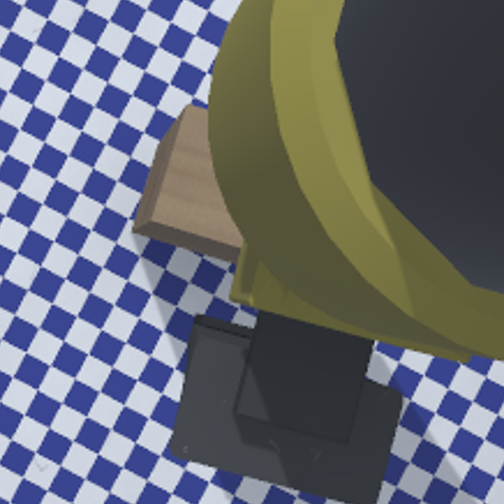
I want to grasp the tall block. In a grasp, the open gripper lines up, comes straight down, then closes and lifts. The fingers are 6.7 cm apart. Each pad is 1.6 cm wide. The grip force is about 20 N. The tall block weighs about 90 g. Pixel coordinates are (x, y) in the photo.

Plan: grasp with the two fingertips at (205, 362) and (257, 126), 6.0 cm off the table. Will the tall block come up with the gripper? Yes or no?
Yes
